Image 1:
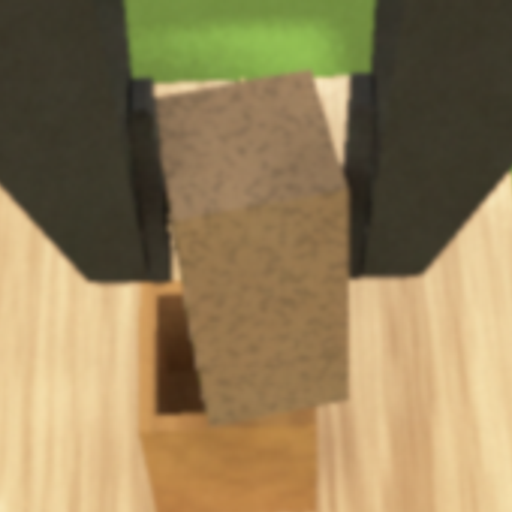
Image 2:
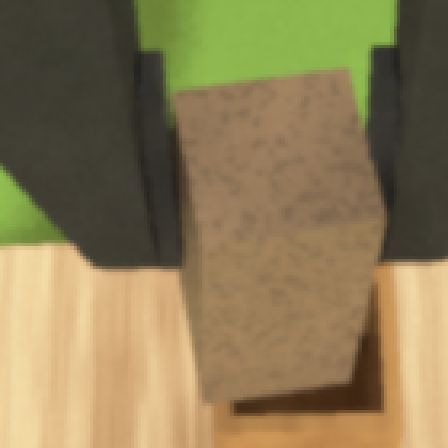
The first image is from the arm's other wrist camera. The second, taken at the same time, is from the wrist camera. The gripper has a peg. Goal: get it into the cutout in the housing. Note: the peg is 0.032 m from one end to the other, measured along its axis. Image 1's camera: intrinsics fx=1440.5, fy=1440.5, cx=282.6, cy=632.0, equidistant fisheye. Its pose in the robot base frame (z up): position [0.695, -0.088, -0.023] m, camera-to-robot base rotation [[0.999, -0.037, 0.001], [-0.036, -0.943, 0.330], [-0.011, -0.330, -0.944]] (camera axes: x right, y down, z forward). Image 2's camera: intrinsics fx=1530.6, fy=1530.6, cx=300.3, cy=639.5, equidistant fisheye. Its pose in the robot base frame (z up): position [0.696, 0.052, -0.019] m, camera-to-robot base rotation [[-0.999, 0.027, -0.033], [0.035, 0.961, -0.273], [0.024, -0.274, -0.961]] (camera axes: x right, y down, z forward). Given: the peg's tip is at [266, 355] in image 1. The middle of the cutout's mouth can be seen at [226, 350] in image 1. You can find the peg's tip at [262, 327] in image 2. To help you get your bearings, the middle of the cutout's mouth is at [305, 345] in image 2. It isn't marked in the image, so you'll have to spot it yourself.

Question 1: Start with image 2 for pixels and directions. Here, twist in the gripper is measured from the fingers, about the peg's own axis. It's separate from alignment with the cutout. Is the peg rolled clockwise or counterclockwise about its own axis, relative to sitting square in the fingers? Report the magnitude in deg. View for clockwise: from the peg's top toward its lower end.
Counterclockwise, 9.6°
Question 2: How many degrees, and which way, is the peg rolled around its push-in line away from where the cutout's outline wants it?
9.2° counterclockwise.
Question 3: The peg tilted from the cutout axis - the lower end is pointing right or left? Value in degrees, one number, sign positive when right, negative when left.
-2.0
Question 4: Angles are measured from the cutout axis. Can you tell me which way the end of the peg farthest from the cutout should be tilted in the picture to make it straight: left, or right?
Left
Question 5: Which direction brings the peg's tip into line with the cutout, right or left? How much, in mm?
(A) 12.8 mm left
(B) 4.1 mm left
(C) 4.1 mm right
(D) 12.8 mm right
C
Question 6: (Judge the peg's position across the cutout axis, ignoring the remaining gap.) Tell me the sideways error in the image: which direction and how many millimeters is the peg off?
Left, 4.1 mm
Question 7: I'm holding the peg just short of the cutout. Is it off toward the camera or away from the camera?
It's off away from the camera.
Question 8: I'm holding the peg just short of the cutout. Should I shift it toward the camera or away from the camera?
I should shift it toward the camera.
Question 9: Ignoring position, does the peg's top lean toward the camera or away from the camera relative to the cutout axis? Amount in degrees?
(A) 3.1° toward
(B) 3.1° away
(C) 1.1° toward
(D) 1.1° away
A
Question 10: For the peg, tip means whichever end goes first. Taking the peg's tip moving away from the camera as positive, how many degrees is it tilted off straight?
3.1°
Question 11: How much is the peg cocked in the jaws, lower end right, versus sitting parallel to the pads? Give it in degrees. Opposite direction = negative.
-2.8
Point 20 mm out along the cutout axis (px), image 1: [216, 237]
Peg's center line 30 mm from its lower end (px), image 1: [246, 157]
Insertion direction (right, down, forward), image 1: [0.01, 0.33, 0.94]
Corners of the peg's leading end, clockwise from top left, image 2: [177, 273], [320, 252], [349, 382], [202, 406]
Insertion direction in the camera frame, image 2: [-0.02, 0.27, 0.96]
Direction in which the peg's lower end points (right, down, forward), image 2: [-0.06, 0.22, 0.97]
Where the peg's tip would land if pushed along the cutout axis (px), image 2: [262, 332]
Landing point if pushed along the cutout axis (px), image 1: [266, 361]
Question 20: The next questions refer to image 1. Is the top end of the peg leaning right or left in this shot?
Left.
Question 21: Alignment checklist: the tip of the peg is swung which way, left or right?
right
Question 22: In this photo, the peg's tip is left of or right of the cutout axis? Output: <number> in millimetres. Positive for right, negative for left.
4.0
